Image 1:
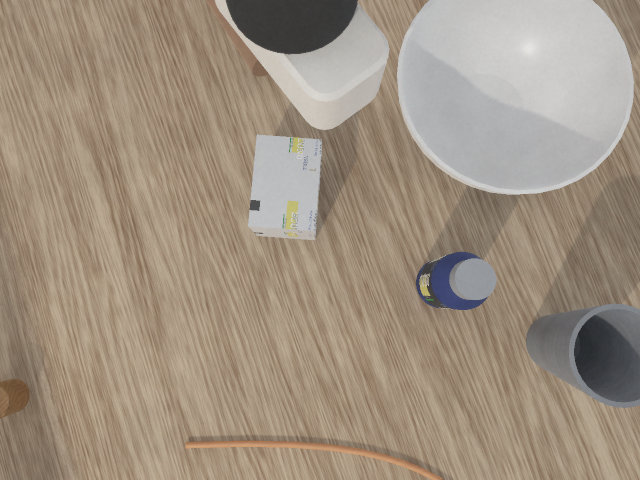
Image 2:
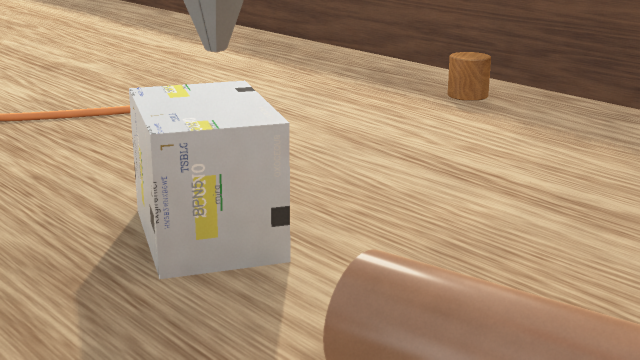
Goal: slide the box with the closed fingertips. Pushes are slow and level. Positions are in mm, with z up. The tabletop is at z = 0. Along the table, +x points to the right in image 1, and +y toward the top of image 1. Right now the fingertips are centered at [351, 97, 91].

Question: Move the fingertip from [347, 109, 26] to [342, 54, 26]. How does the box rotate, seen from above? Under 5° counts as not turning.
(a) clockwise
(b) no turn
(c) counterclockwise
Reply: b
